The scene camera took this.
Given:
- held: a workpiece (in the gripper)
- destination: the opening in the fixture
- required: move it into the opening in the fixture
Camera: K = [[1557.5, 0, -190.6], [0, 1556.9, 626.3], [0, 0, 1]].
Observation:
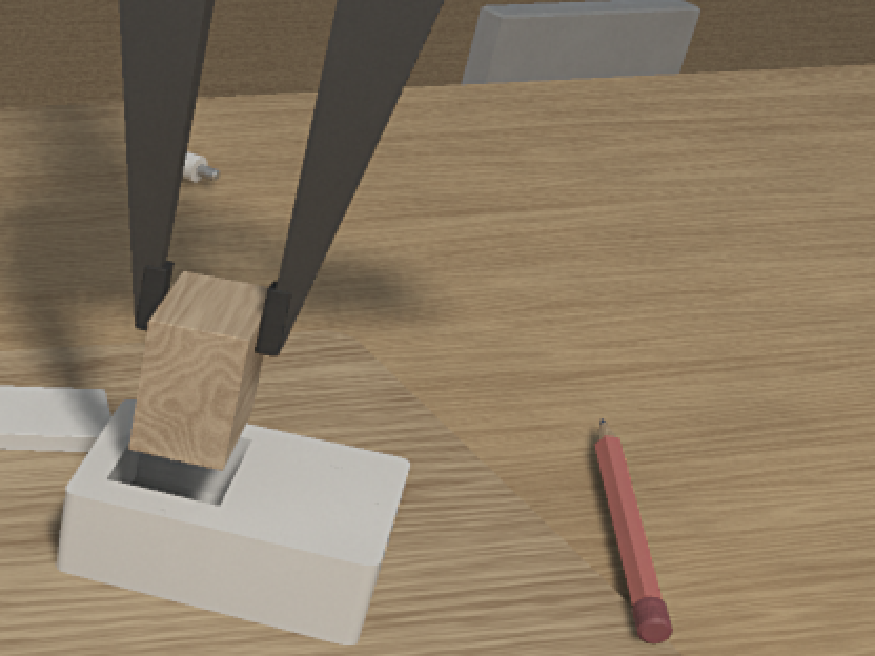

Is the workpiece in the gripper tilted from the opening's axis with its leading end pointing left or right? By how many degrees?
0°

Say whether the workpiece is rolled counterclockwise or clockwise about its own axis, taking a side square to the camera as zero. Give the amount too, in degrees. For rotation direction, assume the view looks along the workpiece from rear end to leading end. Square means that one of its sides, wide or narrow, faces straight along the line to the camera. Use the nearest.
9° clockwise
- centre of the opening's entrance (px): x=181, y=459
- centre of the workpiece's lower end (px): x=191, y=432
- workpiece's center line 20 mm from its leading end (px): x=202, y=372
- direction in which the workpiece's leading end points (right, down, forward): [-0.02, 0.81, 0.59]
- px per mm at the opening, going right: 3.3
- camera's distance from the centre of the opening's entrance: 49.3 cm
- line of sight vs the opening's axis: 61°
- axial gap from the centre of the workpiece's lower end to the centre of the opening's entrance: 10 mm
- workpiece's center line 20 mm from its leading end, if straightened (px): x=202, y=372
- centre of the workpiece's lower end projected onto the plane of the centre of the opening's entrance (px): x=185, y=462
